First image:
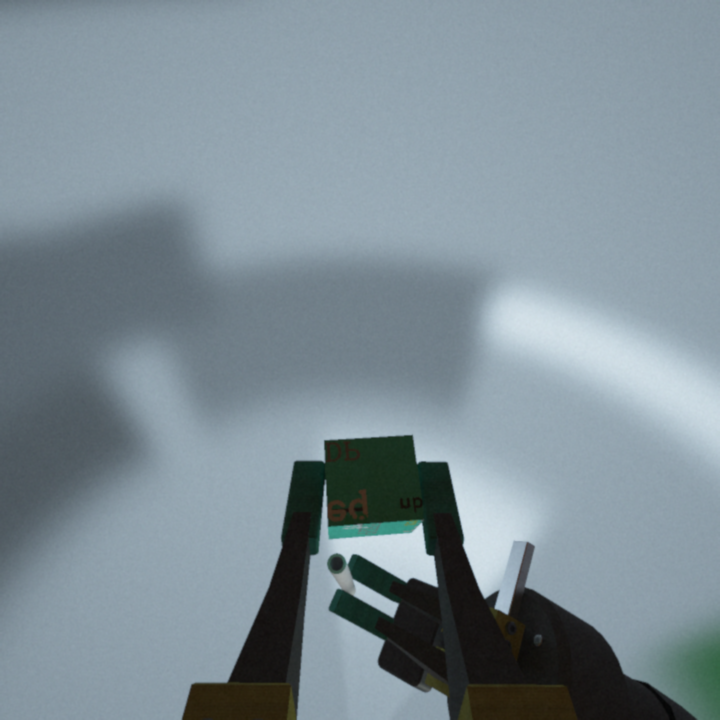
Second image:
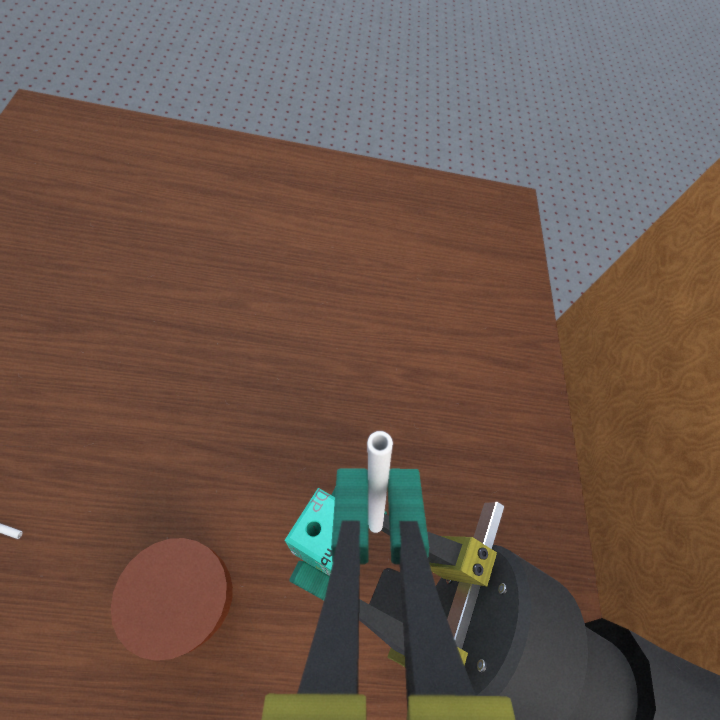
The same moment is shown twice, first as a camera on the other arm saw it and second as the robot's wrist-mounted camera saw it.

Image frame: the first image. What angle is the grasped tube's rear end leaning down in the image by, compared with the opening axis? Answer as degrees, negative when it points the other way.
+2.1

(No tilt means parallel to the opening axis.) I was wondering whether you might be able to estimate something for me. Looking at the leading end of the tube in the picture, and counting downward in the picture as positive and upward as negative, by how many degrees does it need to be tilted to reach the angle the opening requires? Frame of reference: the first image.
+2.1°

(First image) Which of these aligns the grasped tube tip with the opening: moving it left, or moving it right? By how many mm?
Right, 12.8 mm

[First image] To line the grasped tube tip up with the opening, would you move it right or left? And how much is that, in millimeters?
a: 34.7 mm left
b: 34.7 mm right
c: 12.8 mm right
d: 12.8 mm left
c

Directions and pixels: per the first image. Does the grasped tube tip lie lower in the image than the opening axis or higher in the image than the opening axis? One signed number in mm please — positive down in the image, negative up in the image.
+24.3

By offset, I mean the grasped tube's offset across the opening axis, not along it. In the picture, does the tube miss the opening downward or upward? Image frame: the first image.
It misses downward in the picture.

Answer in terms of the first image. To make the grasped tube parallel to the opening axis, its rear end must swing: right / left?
Left

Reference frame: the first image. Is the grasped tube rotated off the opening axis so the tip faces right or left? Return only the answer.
Left
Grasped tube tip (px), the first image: (336, 563)
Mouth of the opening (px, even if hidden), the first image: (375, 486)
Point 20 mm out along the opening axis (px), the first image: (371, 499)
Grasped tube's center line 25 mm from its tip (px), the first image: (341, 572)
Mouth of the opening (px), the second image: (313, 528)
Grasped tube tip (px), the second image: (375, 525)
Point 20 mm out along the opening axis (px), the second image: (308, 514)
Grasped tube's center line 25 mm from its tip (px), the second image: (376, 512)
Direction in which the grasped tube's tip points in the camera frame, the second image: [0.02, 0.51, 0.86]
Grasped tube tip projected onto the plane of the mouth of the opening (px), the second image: (375, 525)
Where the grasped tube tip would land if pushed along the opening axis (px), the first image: (336, 563)

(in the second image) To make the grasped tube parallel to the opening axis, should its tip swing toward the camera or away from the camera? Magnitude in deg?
Toward, 4.5°

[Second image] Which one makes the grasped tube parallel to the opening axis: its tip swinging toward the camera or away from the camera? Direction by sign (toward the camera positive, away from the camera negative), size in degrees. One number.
+4.5
